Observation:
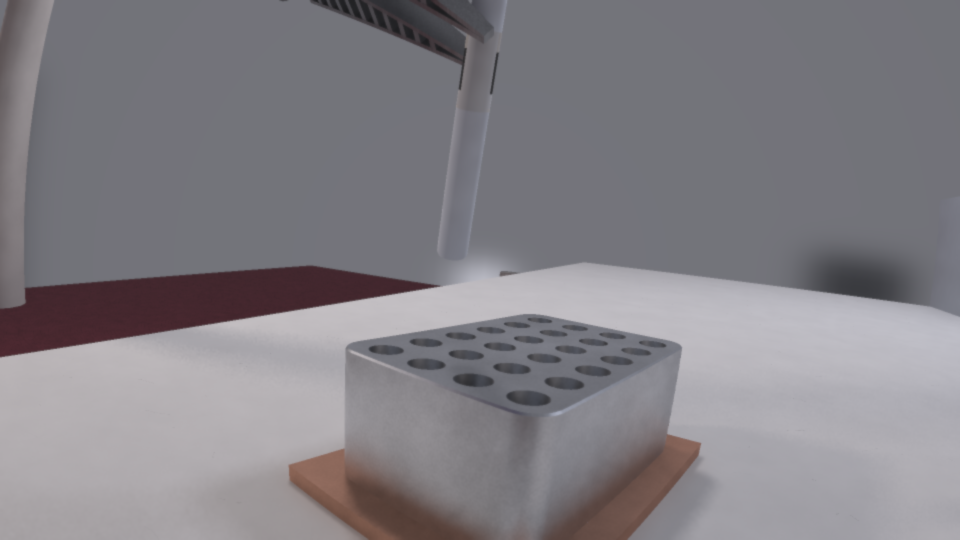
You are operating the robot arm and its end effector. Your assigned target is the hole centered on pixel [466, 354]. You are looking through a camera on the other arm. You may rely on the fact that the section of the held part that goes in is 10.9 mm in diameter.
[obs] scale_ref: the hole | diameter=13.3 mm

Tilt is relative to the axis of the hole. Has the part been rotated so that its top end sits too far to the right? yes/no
yes

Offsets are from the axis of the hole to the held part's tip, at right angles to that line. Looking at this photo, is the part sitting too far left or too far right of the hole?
It's sitting too far left.

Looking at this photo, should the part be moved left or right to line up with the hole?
It should be moved right.

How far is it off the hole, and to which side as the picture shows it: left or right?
8.1 mm to the left

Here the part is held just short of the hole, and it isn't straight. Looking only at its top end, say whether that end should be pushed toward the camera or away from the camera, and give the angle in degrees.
Away from the camera, 20°
